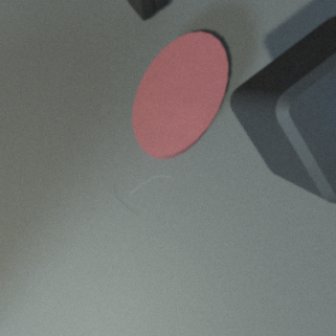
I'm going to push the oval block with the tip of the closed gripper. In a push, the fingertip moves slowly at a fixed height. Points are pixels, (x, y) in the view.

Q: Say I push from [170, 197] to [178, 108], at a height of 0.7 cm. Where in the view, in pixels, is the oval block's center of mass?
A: [180, 96]

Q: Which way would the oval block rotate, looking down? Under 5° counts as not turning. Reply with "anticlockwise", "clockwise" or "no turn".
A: no turn
